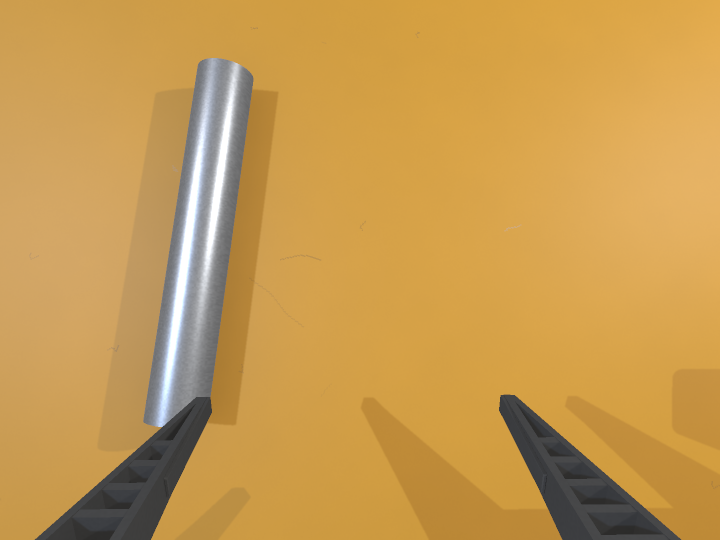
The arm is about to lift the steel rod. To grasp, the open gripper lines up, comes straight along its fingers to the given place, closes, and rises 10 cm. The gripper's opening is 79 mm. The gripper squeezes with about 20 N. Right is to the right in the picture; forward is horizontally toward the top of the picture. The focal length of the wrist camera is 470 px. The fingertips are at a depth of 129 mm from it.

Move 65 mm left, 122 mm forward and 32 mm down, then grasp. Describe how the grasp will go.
The fingers miss it, and close on air.

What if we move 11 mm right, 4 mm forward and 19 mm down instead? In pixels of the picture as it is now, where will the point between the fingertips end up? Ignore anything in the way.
(389, 380)

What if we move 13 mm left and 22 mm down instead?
(316, 393)

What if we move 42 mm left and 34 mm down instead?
(233, 389)

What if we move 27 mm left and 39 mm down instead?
(278, 387)
